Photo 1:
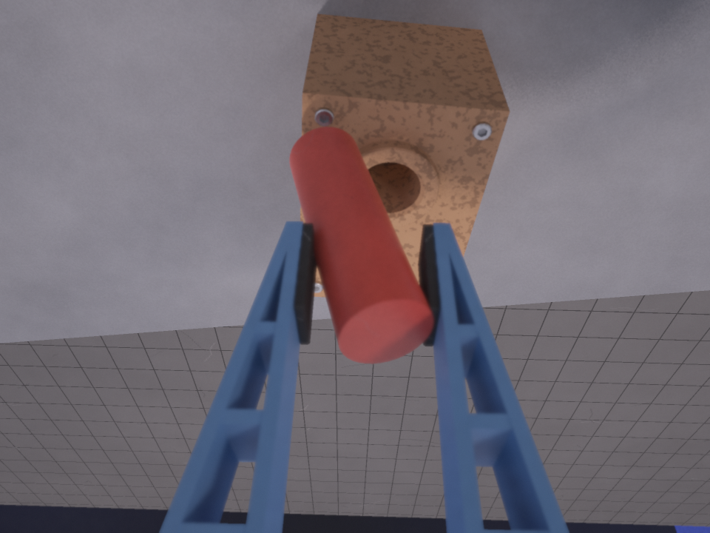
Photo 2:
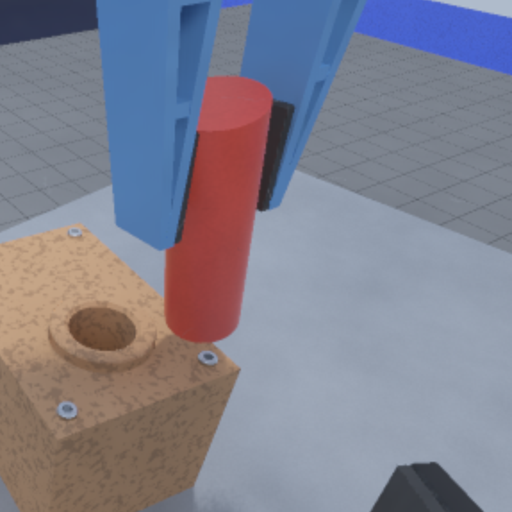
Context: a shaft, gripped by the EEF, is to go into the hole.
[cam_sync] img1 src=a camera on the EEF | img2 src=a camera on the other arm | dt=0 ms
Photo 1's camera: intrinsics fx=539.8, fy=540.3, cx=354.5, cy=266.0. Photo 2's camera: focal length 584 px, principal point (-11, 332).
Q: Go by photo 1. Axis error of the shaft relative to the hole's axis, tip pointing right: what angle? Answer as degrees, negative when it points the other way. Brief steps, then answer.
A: Tip at (324, 158)
50 mm back along its center line: (381, 318)
If it were straight, that would be at (305, 326)
The difference has a component of 75.2 px right
At about 5.84 px/mm, that's 75.2 / 5.84 = 12.9 mm
Its tail end leans asin(12.9 / 50) = 15° that way, so its tip points left
So: -15
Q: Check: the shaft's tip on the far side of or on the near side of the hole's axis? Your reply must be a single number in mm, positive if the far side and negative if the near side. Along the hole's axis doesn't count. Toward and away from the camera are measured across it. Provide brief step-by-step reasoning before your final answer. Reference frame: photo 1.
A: Photo 1: tip at (324, 158), hole at (389, 191)
Photo 2: tip at (201, 315), hole at (102, 324)
Let g be the gap along the axis, d the offset away from photo 1's camera, and s the offset to the right in photo 1
s ≈ -16.4 mm
In photo 1 it looks -8.3 mm out along the axis: 0.61 g + 0.79 d + 0.07 s = -8.3
In photo 2 it looks 21.9 mm across the axis (right is positive): -0.68 d - 0.74 s = 21.9
Solving: g = 6.9 mm, d = -14.4 mm
So: -14.4
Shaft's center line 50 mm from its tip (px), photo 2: (215, 121)
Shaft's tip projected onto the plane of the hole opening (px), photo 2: (194, 338)
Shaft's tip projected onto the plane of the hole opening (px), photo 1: (326, 141)
